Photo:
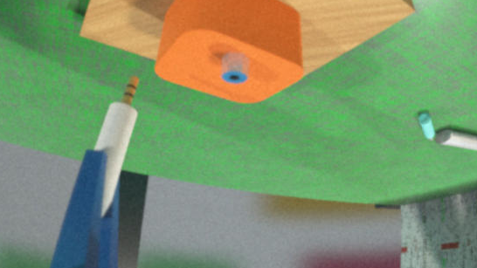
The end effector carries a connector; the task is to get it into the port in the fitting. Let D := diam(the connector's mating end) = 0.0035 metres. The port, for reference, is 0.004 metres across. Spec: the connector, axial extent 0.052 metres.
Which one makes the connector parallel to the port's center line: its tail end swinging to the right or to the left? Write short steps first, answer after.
Tip at [134, 77]
30 mm back along its center line: [109, 152]
If it were straight, that would be at [119, 157]
The difference has a component of 8.4 px to the left
At about 2.97 px/mm, that's 8.4 / 2.97 = 2.8 mm
Its tail end leans asin(2.8 / 30) = 5° that way, so its tip points to the right
=> right

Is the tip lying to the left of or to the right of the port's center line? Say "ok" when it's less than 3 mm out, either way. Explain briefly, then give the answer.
Tip at [134, 77], port at [234, 77]
Gap along the axis ≈ 3.4 mm
Pushed straight in, it lands at [136, 69]
Its miss has a component of 98.7 px to the left
Scale that way ≈ 2.76 px/mm
Offset = 98.7 / 2.76 = 35.8 mm
=> left

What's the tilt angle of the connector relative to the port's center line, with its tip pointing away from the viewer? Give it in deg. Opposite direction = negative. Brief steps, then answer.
Tip at [134, 77]
30 mm back along its center line: [109, 152]
If it were straight, that would be at [119, 157]
The difference has a component of 3.3 px toward the viewer
At about 0.83 px/mm, that's 3.3 / 0.83 = 4.0 mm
Its tail end leans asin(4.0 / 30) = 8° that way, so its tip points away from the viewer
=> +8
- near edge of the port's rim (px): [235, 75]
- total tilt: 9°
